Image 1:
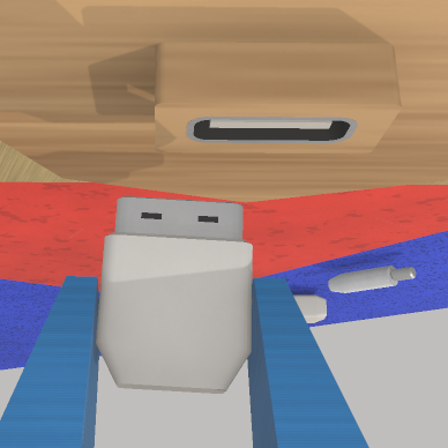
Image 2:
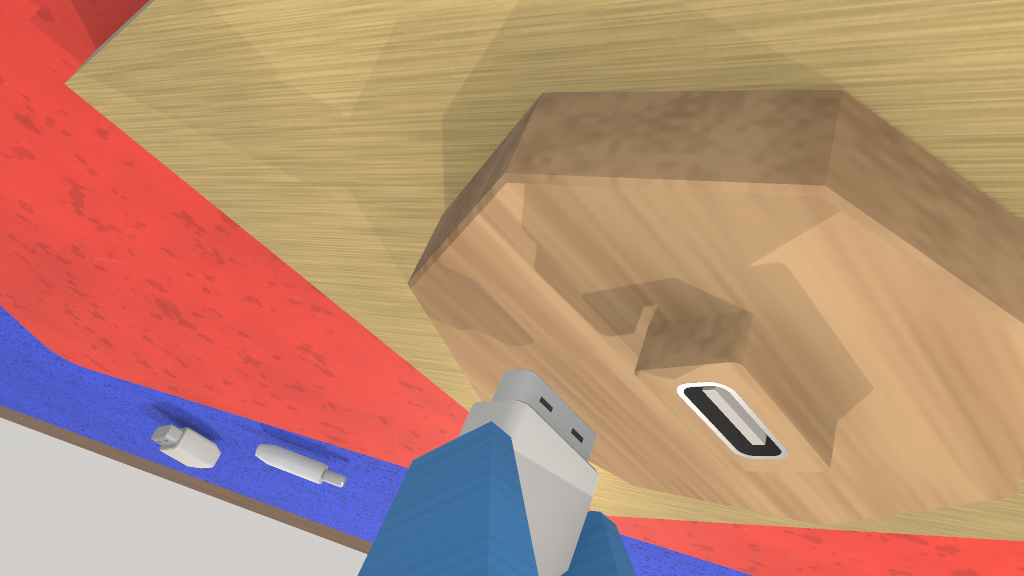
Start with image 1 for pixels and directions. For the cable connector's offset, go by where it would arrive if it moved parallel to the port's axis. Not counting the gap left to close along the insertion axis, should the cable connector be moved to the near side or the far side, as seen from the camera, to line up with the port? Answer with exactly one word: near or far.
near
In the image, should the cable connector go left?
No
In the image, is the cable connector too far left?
Yes
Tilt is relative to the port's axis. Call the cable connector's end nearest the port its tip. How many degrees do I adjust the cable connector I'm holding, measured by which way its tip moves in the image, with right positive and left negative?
-3°
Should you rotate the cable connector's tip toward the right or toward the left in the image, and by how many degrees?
Toward the left, 3°
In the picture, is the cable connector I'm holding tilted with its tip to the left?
No
